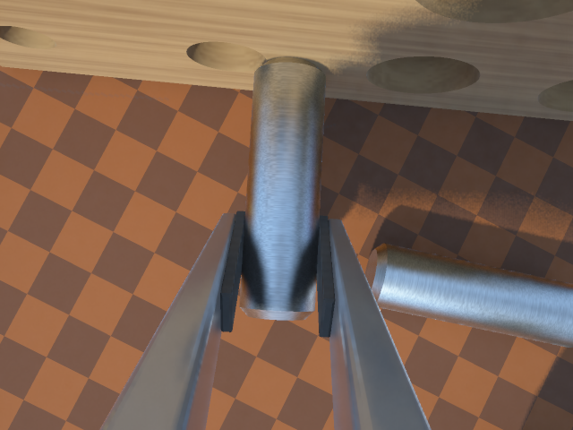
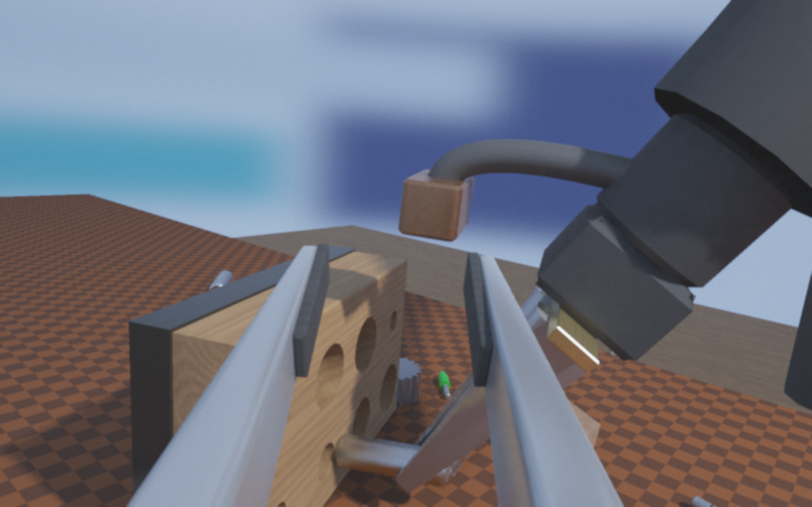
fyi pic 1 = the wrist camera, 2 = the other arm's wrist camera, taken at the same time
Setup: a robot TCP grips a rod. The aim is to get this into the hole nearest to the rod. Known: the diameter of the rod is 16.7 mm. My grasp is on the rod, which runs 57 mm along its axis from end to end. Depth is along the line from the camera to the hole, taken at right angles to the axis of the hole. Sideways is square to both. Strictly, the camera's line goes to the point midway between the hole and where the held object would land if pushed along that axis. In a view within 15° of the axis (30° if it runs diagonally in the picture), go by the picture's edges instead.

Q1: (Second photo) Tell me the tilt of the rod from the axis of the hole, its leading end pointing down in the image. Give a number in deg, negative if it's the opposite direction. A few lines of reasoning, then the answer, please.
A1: Leading end at [339, 449]
50 mm back along its center line: [434, 466]
If it were straight, that would be at [433, 473]
The difference has a component of 7.2 px up in the image
At about 2.18 px/mm, that's 7.2 / 2.18 = 3.3 mm
Its tail end leans asin(3.3 / 50) = 4° that way, so its leading end points down in the image
Answer: 4

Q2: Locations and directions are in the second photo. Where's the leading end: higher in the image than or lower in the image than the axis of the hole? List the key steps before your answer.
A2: Leading end at [339, 449], hole at [326, 461]
Gap along the axis ≈ 0.6 mm
Pushed straight in, it lands at [338, 449]
Its miss has a component of 14.8 px up in the image
Scale that way ≈ 2.14 px/mm
Offset = 14.8 / 2.14 = 6.9 mm
Answer: Higher

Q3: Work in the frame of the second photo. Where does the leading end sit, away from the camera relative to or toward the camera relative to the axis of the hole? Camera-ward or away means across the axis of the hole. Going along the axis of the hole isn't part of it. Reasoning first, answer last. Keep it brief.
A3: The second photo: leading end at [339, 449], hole at [326, 461]
The first photo: leading end at [290, 68], hole at [226, 57]
Let g be the gap along the axis, d the offset away from the second photo's camera, and s the offset downward in the second photo
s ≈ -6.9 mm
In the second photo it looks 5.0 mm out along the axis: 0.94 g + 0.35 d = 5.0
In the first photo it looks 14.7 mm across the axis (right is positive): 0.88 d - 0.47 s = 14.7
Solving: g = 0.5 mm, d = 13.0 mm
Answer: Away
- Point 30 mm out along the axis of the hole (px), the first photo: [215, 188]
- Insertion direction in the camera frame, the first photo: [0.08, -1.00, 0.05]
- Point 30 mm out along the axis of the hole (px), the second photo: [383, 476]
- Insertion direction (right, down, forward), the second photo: [-0.95, -0.13, 0.29]
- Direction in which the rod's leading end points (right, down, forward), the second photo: [-0.96, -0.07, 0.28]
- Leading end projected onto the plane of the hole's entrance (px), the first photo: [290, 66]

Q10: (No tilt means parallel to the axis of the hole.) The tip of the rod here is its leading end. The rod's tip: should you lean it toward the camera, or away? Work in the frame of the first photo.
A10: toward
